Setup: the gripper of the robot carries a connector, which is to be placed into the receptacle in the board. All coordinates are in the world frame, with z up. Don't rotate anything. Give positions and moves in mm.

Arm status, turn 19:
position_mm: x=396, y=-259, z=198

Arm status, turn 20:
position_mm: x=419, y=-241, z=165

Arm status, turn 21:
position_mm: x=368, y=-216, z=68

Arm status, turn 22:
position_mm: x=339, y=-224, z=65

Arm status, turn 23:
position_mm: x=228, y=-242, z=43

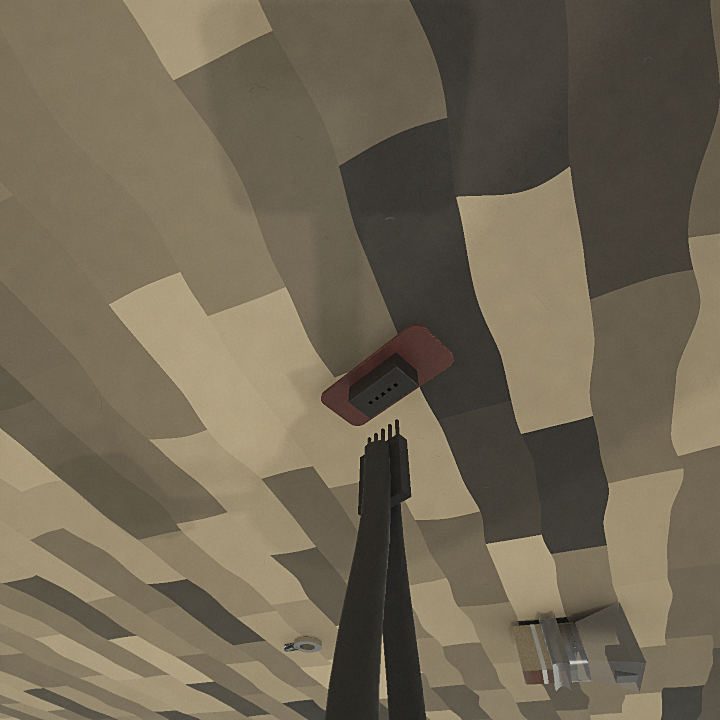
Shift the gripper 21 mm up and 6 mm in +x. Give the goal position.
x=234, y=-242, z=64
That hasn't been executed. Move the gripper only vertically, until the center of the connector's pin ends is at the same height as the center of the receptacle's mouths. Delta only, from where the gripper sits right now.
x=0, y=0, z=-20
